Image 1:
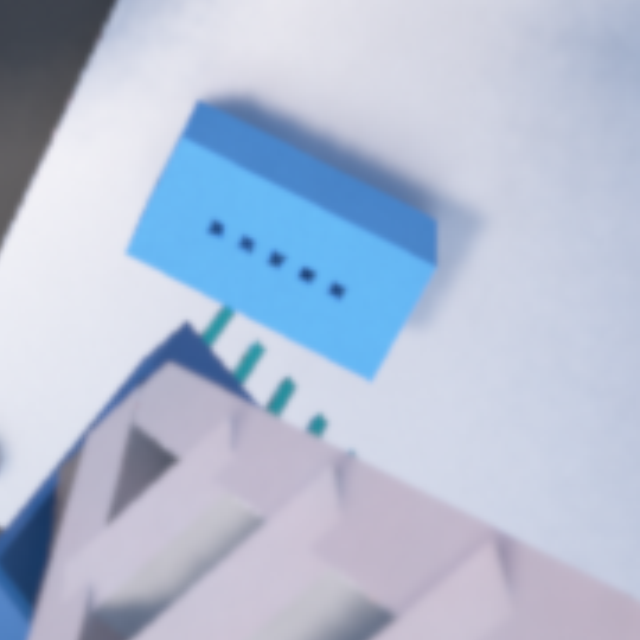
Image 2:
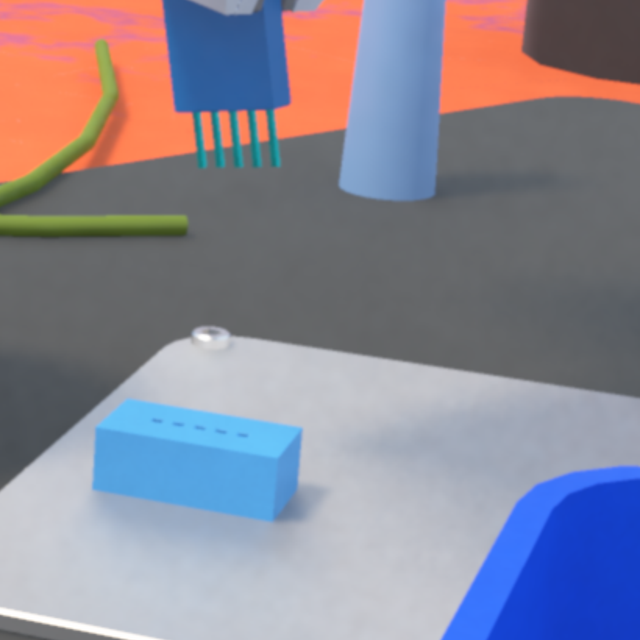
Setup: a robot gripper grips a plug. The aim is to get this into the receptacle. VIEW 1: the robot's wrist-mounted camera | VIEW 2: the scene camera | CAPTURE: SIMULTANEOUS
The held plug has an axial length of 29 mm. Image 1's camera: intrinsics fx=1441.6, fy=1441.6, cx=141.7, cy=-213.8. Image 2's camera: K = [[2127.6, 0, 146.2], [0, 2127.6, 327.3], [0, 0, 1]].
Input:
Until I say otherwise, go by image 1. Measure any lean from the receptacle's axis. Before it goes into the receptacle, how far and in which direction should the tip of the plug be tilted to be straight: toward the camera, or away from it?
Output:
5° toward the camera

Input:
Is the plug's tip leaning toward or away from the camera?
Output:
It's leaning away from the camera.

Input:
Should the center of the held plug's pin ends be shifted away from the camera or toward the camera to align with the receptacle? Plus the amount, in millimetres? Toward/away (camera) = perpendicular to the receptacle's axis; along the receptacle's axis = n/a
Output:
away, 8.6 mm

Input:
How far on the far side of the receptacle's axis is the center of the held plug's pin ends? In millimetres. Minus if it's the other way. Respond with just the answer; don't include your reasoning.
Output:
-8.6

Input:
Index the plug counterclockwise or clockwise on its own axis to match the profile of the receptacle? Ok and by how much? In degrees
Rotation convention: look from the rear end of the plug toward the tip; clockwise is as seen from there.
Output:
counterclockwise, 19°

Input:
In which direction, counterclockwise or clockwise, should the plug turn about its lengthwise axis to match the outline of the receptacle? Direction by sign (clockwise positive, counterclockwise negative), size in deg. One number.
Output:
-19

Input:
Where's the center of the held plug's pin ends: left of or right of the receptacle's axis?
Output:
right

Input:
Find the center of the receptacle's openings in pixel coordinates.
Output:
(277, 260)

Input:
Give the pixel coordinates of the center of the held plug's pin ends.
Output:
(288, 384)

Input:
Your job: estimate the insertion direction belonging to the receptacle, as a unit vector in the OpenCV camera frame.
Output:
[0.20, -0.18, 0.96]

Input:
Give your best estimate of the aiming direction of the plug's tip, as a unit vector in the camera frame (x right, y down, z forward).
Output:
[0.35, -0.07, 0.93]

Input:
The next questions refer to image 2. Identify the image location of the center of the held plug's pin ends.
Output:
(238, 167)

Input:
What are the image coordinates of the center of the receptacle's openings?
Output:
(200, 427)

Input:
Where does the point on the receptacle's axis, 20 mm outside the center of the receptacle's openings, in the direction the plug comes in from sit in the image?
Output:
(212, 257)

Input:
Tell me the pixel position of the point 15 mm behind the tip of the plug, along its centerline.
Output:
(224, 34)

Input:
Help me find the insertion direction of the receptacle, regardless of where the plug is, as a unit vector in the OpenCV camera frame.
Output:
[-0.06, 0.95, 0.29]

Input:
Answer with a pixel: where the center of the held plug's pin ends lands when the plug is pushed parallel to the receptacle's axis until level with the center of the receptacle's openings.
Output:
(220, 404)

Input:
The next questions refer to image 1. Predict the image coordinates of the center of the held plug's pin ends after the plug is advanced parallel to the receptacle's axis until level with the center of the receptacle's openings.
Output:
(325, 164)

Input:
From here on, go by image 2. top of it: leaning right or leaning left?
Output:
left

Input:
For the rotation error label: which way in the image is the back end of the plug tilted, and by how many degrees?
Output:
Left, 10°
